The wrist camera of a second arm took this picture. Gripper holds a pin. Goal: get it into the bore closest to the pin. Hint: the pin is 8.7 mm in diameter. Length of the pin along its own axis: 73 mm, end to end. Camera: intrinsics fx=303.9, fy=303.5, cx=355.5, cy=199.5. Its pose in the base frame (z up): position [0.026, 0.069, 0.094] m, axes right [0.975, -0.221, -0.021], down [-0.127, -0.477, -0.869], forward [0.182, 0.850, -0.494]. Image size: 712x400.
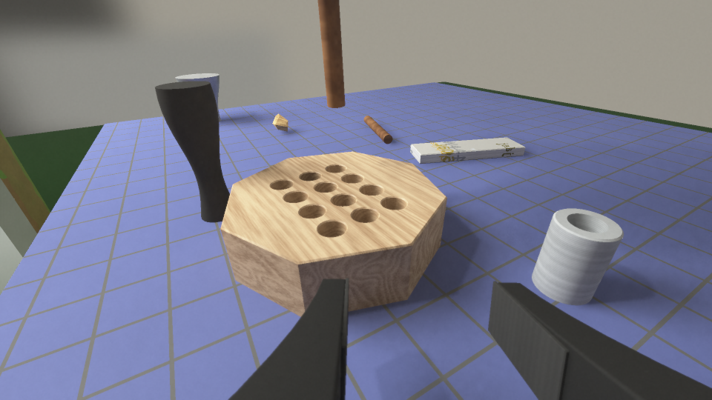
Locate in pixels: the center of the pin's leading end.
(336, 105)
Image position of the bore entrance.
(336, 168)
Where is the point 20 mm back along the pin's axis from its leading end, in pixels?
(333, 60)
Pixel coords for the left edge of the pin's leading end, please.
(327, 105)
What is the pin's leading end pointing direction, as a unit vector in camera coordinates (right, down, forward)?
[0.04, 0.83, 0.56]
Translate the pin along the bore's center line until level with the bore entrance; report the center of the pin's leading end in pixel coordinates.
(339, 169)
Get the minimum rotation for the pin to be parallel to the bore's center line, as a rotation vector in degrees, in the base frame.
[-4, 2, 0]
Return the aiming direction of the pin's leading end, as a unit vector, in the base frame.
[0.03, 0.07, -1.00]
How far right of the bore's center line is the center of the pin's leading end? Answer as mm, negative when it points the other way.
1.9
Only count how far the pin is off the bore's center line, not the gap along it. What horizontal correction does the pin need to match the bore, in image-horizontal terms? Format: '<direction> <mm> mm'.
left 1.9 mm
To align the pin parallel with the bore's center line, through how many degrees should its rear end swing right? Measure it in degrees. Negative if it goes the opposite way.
1
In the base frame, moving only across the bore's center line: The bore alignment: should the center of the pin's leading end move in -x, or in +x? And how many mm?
1.6 mm -x
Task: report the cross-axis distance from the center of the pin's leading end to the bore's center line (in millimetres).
2.6
